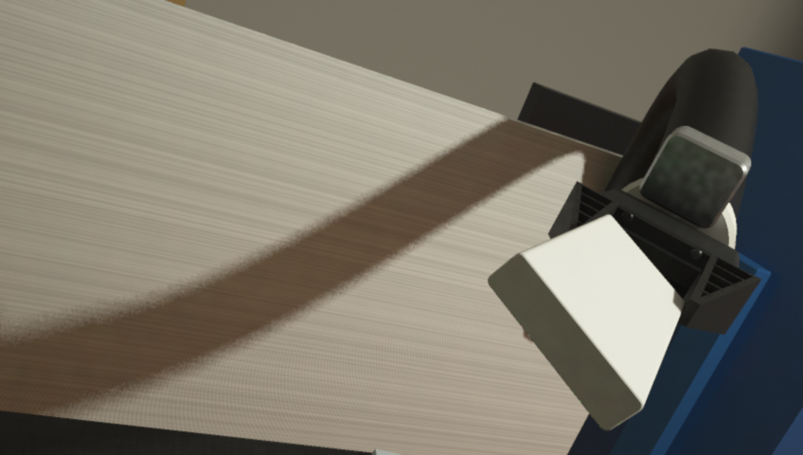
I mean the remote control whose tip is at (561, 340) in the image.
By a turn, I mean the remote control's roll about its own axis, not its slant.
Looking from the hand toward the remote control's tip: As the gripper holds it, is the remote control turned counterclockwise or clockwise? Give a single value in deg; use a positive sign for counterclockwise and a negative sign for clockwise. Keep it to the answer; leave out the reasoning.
21.4
